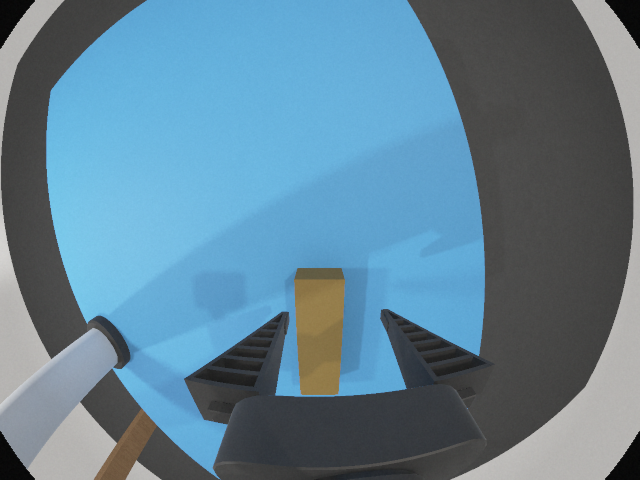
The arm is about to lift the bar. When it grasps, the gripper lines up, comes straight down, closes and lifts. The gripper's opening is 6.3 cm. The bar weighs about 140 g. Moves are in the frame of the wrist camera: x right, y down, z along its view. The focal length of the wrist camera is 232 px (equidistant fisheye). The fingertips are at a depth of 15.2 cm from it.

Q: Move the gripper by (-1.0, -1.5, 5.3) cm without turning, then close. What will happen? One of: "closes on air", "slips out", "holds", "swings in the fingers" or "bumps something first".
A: holds

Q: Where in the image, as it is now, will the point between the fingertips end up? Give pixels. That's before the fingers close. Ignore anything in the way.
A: (320, 280)

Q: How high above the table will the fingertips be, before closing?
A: 0.7 cm
